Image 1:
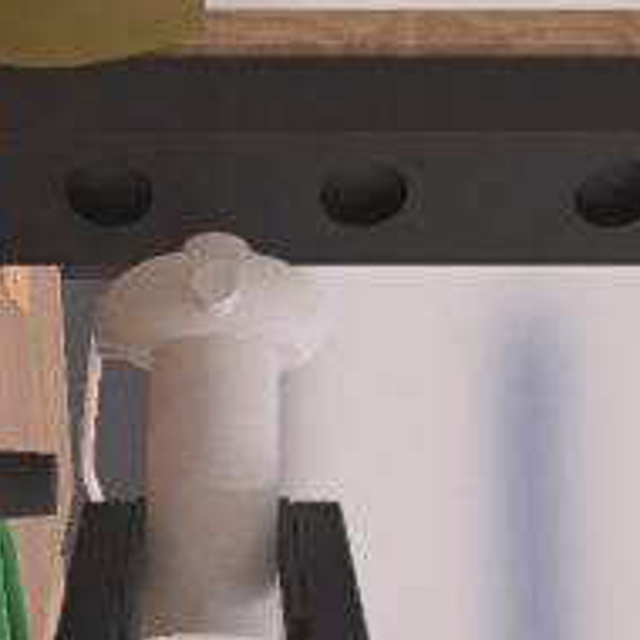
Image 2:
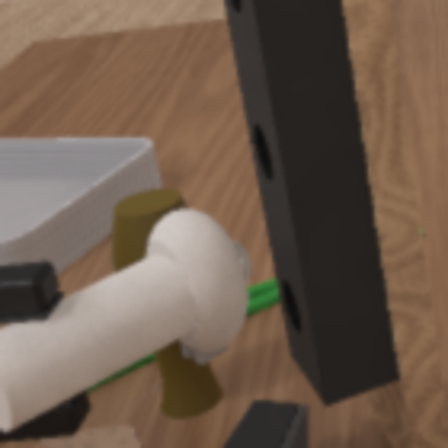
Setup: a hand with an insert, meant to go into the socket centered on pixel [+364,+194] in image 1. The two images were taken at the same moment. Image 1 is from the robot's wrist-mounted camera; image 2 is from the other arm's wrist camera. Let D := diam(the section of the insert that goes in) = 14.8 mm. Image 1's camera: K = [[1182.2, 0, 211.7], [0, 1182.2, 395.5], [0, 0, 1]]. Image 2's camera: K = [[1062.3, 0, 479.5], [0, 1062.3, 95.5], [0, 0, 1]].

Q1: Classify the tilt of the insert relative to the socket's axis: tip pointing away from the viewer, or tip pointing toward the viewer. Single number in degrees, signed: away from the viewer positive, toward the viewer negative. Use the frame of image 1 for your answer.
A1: -21

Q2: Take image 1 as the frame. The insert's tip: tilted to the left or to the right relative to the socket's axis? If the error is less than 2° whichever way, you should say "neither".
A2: Right

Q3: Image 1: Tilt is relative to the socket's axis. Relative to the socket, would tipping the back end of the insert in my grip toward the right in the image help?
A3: Yes
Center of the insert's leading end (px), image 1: (215, 246)
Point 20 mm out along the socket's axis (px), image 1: (374, 276)
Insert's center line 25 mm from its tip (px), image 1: (214, 387)
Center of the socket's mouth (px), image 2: (263, 152)
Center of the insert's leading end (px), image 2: (239, 259)
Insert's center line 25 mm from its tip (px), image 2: (153, 303)
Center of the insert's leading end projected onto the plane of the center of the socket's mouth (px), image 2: (282, 246)
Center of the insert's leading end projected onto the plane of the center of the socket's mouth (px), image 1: (215, 202)

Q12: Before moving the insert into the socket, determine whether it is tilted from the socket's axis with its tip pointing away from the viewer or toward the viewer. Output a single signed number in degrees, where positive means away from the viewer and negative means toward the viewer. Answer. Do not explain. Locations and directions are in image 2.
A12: 19
